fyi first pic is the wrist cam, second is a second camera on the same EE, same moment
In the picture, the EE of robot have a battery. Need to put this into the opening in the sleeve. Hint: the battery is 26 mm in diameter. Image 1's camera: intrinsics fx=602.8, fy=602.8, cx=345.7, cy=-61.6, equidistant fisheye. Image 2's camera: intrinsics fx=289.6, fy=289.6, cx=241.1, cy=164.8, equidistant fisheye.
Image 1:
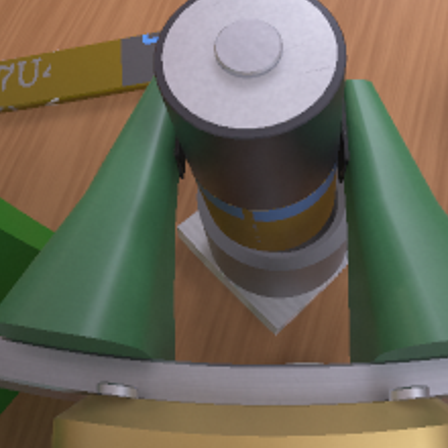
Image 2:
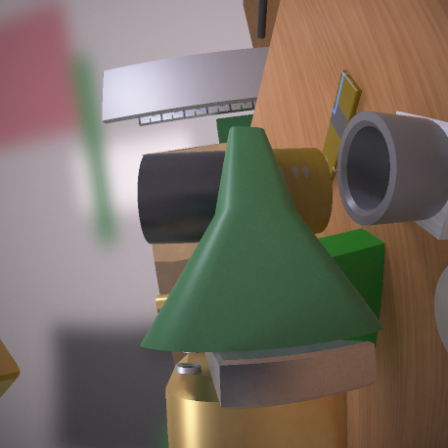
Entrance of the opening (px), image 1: (278, 194)
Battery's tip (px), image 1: (270, 191)
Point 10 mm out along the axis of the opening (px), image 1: (278, 176)
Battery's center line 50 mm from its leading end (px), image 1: (248, 50)
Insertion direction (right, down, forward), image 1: [-0.09, 0.74, 0.66]
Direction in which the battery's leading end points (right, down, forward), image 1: [-0.05, 0.72, 0.70]
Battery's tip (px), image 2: (316, 190)
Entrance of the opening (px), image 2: (362, 168)
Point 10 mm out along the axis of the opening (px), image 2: (335, 167)
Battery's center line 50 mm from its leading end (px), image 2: (147, 198)
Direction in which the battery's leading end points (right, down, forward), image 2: [0.99, -0.04, 0.11]
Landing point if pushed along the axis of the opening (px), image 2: (364, 189)
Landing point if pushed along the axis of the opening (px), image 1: (271, 221)
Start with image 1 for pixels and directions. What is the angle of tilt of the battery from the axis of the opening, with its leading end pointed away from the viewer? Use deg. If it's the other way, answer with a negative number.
2
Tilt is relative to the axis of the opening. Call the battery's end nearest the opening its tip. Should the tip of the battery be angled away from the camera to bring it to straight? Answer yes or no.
no
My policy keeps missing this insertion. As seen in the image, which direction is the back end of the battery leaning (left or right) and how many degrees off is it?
Left, 3 degrees
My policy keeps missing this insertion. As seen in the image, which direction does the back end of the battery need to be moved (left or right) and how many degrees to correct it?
Right, 3 degrees
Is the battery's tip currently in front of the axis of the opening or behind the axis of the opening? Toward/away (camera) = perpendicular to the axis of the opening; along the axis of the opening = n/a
In front
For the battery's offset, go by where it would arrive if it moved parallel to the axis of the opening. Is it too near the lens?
Yes
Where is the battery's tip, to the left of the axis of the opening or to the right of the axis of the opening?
Left
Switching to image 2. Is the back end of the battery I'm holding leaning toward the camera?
No.
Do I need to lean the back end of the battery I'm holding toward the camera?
Yes.
